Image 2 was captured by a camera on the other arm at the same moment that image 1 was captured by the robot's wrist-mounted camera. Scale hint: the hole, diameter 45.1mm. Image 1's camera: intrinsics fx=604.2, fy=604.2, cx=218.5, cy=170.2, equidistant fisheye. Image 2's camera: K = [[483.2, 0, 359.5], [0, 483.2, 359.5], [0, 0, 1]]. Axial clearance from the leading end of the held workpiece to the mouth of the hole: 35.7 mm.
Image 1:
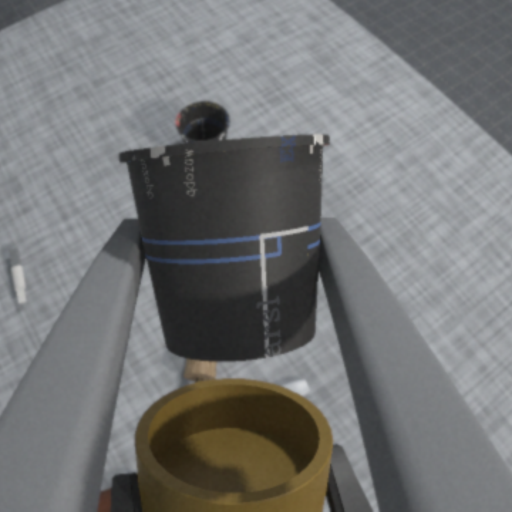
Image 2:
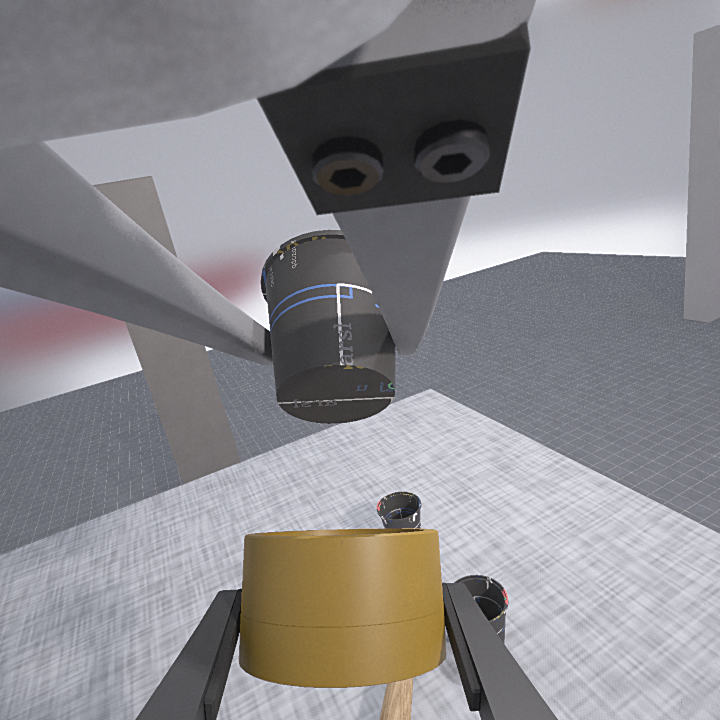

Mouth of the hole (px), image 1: (233, 433)
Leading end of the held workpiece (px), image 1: (240, 338)
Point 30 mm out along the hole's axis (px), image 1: (235, 338)
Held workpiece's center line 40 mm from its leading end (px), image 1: (225, 156)
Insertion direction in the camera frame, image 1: [0.00, 0.96, 0.27]
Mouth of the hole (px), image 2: (342, 531)
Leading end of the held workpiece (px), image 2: (336, 397)
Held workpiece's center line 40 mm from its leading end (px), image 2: (331, 289)
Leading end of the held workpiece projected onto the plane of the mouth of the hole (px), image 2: (337, 533)
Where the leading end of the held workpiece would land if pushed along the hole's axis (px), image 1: (237, 456)
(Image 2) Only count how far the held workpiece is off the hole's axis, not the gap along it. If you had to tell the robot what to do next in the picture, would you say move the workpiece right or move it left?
I'd say move it right.
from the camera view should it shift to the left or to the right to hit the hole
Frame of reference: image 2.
to the right
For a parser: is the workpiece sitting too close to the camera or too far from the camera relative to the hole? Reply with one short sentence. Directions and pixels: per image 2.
It is too close to the camera.
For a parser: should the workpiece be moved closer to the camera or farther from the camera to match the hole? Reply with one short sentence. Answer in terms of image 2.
It should be moved farther from the camera.
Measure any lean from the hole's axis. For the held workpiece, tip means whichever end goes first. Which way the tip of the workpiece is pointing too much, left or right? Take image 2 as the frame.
It points too much to the right.
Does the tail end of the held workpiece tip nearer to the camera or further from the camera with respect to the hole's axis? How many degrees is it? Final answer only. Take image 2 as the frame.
Further, 16 deg
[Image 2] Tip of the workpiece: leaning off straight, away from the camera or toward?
Toward
